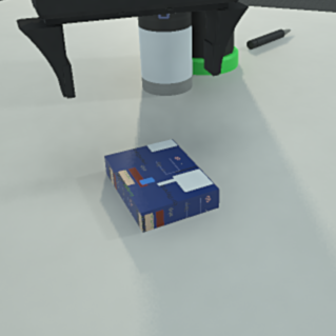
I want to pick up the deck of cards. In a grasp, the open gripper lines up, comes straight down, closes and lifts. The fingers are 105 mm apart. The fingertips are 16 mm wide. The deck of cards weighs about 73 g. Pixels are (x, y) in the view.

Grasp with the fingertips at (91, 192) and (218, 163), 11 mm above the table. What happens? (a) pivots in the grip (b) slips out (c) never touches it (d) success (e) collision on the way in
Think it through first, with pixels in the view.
Way in: clear.
The fingers overlap it by 6 mm from their tips.
Width at the pads: 62 mm
Once gripped, the pads press on it head-on.
Weight: about 73 g
Center of mass: (159, 180), 2 mm horizontally from the middle of where it's gripped
The pads can hold that.
Answer: d
